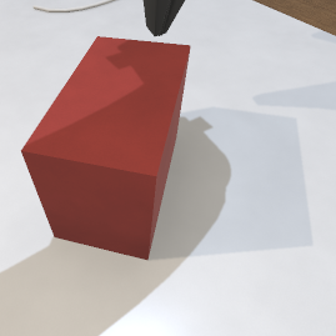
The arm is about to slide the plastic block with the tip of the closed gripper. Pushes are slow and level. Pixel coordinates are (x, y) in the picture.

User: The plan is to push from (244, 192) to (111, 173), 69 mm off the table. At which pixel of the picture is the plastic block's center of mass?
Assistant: (121, 142)

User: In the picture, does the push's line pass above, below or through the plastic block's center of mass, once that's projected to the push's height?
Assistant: Below it

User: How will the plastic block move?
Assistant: It slides, and turns clockwise by about 20° (seen from above).
